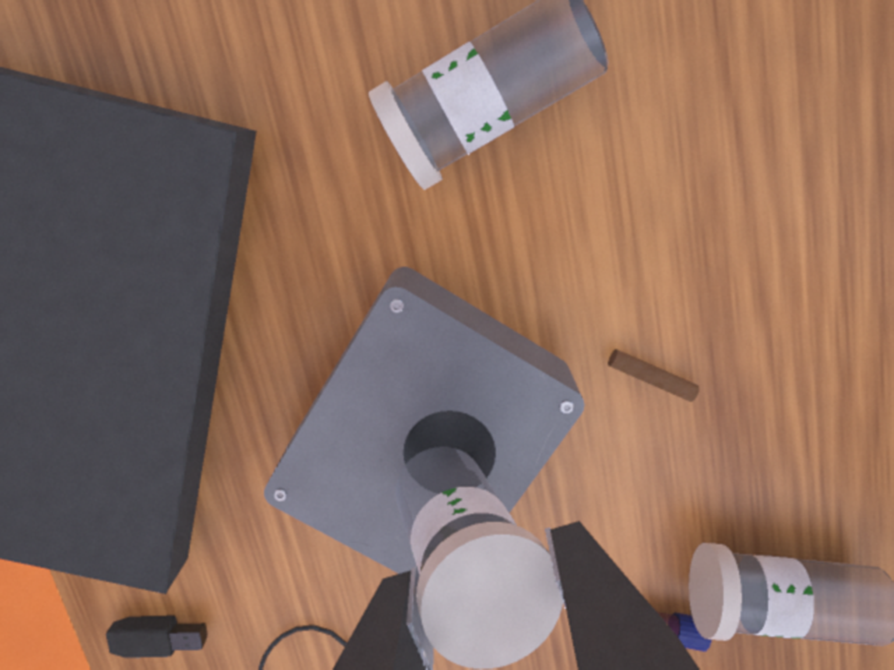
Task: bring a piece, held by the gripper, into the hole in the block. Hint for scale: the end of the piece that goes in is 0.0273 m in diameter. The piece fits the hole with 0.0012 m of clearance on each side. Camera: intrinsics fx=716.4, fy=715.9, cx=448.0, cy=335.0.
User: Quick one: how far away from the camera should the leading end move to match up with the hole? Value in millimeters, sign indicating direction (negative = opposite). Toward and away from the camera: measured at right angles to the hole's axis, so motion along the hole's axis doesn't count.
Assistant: -6.5

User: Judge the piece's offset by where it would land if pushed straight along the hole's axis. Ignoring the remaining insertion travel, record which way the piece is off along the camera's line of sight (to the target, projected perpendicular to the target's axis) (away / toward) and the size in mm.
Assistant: Away, 6.5 mm

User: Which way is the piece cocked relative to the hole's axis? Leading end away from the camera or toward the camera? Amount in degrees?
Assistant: away, 6°

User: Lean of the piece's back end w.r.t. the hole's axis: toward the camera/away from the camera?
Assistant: toward
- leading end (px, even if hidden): (439, 487)
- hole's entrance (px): (449, 453)
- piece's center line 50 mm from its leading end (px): (478, 571)
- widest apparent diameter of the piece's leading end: 80 px
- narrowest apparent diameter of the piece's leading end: 72 px
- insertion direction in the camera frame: [0.01, -0.28, 0.96]
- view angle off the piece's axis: 26°
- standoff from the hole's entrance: 10.7 mm
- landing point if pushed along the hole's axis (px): (440, 471)
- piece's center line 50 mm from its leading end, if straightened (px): (433, 589)
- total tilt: 13°
